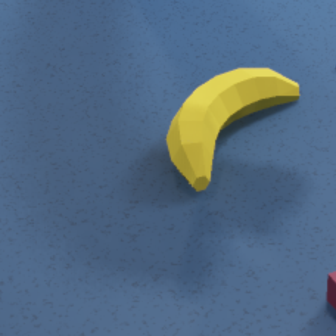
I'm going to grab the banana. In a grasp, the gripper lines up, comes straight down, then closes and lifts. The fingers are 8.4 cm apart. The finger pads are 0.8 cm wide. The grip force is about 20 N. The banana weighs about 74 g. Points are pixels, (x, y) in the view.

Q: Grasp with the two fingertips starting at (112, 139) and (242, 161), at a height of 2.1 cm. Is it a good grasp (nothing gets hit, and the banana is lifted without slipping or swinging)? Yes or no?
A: No
